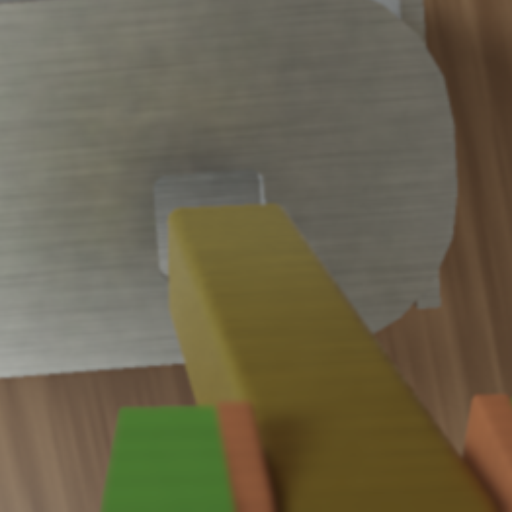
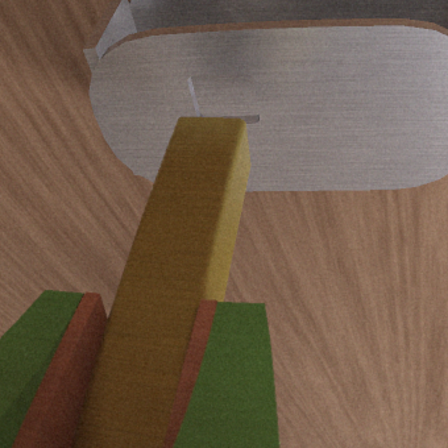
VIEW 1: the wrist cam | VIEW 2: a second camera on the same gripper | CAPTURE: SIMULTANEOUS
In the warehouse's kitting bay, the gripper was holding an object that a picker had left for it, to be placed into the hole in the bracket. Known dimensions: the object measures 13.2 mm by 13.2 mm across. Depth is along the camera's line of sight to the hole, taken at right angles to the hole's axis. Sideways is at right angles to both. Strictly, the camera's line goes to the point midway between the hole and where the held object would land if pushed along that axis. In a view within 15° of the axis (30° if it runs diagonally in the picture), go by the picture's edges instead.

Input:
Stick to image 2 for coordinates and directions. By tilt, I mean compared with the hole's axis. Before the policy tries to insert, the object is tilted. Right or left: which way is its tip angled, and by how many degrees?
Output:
Right, 3 degrees

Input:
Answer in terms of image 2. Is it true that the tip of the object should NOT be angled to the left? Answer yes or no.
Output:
no

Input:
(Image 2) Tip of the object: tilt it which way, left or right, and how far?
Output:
3° to the left

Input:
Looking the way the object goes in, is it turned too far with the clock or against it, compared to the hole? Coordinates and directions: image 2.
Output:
With it

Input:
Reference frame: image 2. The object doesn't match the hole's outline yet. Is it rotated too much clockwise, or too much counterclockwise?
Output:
It's rotated too much clockwise.

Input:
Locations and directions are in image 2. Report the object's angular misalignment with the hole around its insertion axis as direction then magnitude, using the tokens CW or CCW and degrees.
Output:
CW 3

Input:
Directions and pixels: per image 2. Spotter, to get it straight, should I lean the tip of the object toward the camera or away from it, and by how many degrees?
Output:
Toward the camera, 3°

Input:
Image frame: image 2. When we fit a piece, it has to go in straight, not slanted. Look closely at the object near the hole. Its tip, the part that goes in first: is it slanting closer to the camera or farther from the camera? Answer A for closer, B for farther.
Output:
B

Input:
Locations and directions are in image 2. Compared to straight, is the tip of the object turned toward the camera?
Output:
No
